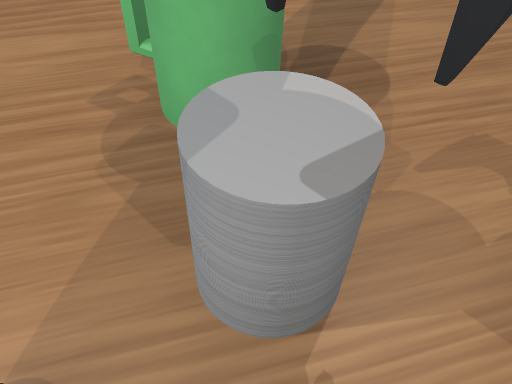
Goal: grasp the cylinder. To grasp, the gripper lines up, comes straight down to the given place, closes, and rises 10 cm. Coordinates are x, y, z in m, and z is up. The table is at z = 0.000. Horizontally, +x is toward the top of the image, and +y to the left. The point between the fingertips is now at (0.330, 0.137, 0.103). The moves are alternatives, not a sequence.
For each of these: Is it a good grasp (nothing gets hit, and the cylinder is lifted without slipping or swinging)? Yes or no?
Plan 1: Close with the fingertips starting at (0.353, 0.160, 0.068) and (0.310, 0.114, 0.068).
No
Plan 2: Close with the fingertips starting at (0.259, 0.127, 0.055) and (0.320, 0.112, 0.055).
No
